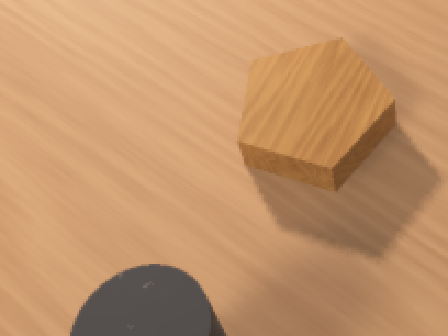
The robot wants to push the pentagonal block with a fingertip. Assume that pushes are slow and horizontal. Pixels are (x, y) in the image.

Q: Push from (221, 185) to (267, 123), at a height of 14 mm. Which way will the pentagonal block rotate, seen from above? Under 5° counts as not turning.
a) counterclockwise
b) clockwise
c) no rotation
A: b
